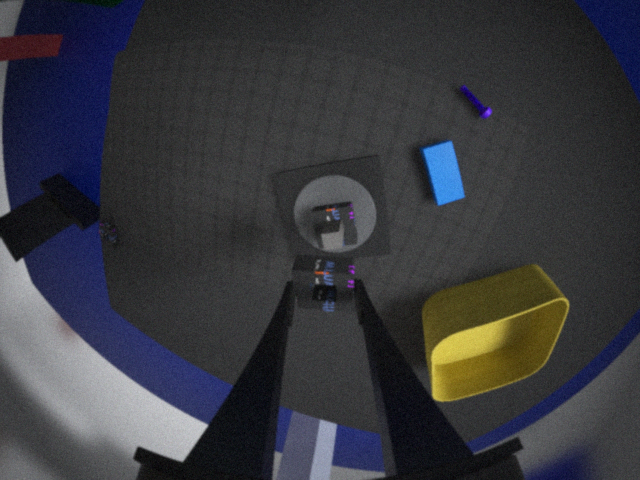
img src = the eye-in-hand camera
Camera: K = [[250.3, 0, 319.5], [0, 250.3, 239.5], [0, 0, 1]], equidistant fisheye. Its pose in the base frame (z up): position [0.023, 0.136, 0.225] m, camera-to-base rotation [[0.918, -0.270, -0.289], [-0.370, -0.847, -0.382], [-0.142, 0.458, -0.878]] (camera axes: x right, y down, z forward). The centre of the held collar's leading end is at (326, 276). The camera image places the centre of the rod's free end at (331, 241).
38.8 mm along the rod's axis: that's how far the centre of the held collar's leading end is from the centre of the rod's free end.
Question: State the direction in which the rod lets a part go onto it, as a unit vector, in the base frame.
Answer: [0.00, 0.00, -1.00]
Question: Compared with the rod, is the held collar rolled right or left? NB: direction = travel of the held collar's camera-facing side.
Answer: Right
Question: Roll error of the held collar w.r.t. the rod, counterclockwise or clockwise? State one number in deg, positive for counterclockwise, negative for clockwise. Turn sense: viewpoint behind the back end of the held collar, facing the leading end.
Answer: -10
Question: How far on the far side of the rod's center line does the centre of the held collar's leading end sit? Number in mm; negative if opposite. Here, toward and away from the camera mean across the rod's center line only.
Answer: 3.8
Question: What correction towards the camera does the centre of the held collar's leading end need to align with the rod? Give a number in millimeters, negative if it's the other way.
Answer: 3.8
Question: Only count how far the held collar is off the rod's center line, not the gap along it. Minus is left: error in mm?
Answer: 1.6 mm
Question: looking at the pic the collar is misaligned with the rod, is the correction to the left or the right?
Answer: to the left
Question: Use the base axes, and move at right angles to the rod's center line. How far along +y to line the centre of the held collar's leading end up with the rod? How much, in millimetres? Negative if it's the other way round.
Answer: 4.1
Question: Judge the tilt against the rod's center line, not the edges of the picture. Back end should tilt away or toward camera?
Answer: toward
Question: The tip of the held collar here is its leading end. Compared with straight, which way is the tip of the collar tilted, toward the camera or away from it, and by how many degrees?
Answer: Toward the camera, 10°
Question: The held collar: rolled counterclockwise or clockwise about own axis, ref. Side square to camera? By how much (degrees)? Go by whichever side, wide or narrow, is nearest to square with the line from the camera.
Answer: Counterclockwise, 10 deg
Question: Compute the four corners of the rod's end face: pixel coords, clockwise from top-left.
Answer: (321, 234), (338, 232), (342, 248), (324, 250)
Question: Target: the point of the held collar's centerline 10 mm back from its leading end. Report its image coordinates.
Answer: (324, 289)
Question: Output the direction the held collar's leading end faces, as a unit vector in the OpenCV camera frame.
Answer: [0.16, -0.60, 0.78]
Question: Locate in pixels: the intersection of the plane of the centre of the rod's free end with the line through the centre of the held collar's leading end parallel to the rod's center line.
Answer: (332, 246)
